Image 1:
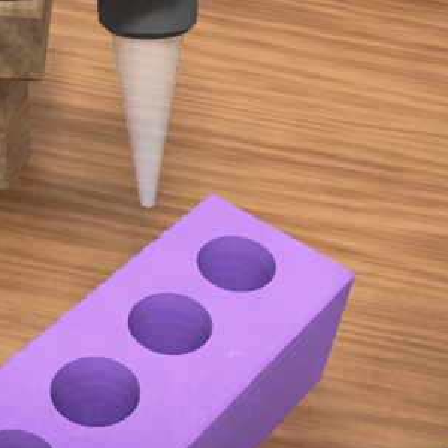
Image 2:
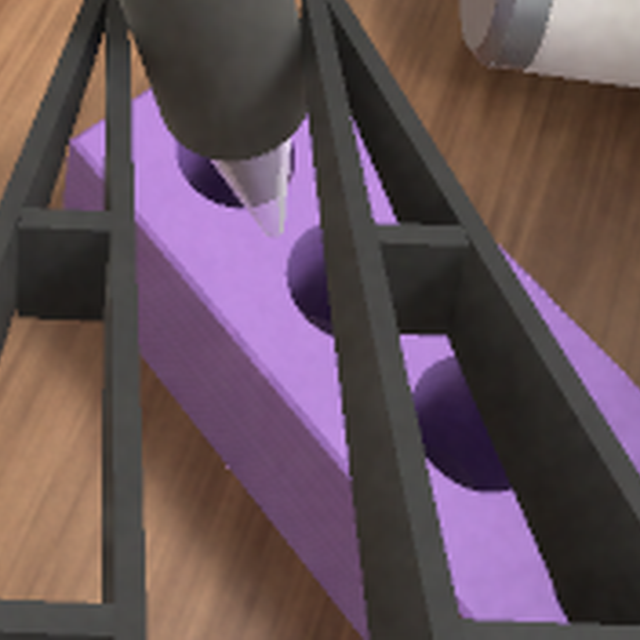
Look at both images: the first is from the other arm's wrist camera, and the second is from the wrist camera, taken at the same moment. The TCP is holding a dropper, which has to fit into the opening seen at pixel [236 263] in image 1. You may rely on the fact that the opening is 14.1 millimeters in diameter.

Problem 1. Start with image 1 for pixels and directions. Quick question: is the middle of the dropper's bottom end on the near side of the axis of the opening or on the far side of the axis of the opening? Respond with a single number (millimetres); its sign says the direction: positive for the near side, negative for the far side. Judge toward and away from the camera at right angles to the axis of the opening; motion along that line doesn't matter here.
6.7
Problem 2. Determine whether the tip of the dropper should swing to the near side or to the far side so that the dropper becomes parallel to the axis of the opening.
Far side
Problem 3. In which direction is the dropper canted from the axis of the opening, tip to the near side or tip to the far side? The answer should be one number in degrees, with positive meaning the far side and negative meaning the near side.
-14.9
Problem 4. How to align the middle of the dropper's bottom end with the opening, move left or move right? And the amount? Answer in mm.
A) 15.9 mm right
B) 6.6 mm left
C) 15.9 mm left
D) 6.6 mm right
A
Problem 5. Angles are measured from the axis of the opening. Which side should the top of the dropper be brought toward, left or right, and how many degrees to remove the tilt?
Right, 5.3°
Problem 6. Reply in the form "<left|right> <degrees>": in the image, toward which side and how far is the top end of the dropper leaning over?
left 5.3
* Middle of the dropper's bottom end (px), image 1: (147, 203)
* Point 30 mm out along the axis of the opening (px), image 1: (264, 114)
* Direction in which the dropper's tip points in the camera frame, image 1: [-0.01, 0.78, 0.63]
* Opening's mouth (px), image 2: (235, 152)
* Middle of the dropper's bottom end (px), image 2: (273, 228)
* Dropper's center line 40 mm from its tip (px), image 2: (211, 11)
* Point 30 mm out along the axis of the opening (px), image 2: (273, 9)
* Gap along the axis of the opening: 16.1 mm
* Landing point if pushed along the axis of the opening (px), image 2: (251, 295)
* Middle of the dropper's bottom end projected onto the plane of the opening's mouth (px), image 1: (141, 277)
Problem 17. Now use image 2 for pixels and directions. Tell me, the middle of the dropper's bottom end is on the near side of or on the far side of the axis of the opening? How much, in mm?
Near side, 16.1 mm
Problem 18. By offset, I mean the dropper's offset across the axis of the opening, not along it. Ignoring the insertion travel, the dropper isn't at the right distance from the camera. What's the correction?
Move it farther from the camera.
